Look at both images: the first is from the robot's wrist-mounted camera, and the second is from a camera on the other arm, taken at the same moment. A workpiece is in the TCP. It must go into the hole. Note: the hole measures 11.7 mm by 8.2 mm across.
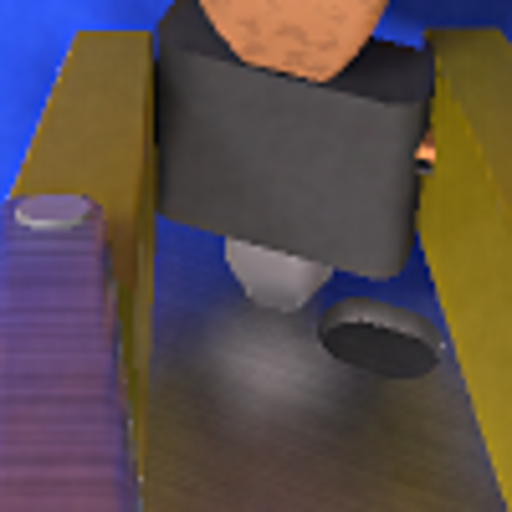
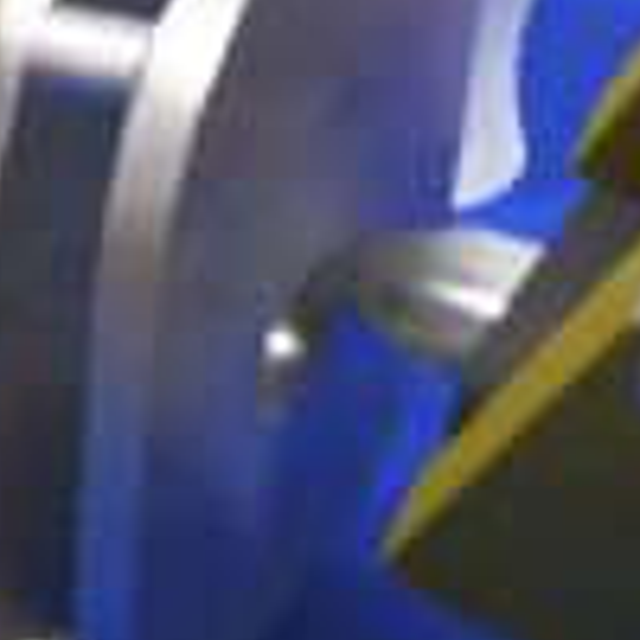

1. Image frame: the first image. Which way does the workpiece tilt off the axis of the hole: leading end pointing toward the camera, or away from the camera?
toward
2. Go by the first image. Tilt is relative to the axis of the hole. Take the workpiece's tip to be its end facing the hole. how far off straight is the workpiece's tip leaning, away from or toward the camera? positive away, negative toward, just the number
-4°
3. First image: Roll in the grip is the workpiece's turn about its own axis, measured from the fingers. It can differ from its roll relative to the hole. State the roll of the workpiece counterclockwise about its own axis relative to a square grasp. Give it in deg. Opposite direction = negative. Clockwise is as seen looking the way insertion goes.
-21
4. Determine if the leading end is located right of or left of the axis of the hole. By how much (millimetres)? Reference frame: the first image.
left, 9.8 mm
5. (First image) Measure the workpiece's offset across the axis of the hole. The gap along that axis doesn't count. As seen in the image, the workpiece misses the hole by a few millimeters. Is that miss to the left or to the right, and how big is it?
To the left, 9.8 mm
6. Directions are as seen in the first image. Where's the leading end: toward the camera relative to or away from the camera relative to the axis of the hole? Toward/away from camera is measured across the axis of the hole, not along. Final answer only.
away
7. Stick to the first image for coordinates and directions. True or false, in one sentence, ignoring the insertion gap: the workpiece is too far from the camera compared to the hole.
True, it is too far from the camera.
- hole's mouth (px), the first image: x=380, y=337
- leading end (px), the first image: x=276, y=294
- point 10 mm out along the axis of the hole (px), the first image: x=387, y=264
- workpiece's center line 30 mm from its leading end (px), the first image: x=296, y=39
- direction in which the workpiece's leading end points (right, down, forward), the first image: [-0.03, 0.80, 0.60]
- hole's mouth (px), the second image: x=301, y=337
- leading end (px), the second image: x=371, y=270
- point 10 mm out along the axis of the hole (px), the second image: x=466, y=380
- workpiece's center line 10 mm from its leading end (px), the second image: x=529, y=322
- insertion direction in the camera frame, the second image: [-0.87, -0.30, 0.39]
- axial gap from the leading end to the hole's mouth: 0.3 mm
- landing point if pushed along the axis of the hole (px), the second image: x=366, y=269
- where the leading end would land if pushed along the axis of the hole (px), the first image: x=276, y=296
